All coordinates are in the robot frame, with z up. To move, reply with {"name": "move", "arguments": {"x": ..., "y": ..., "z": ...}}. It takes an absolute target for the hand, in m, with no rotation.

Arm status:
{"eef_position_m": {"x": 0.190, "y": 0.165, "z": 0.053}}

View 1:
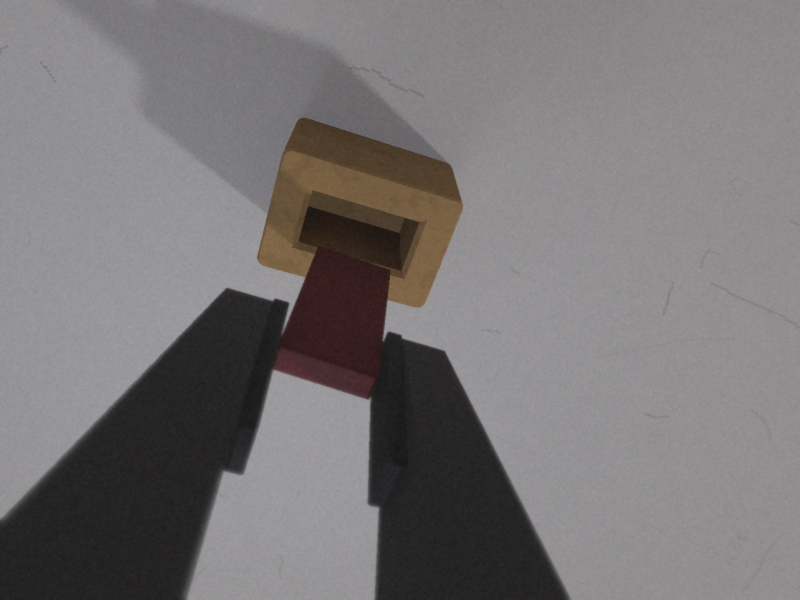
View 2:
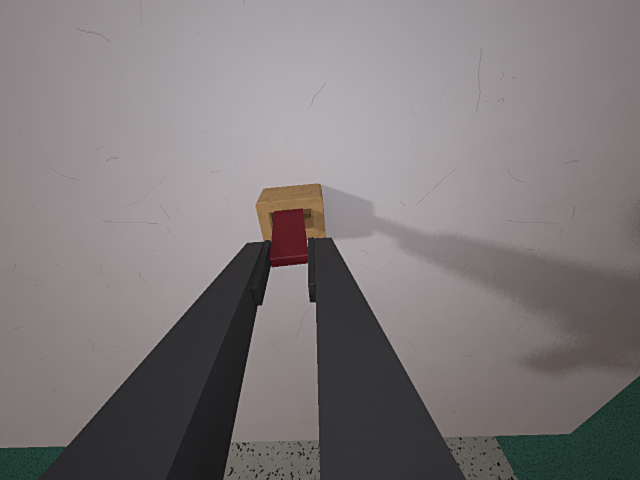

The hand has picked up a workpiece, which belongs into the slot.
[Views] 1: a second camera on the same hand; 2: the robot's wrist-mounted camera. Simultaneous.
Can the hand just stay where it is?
{"name": "move", "arguments": {"x": 0.190, "y": 0.165, "z": 0.053}}
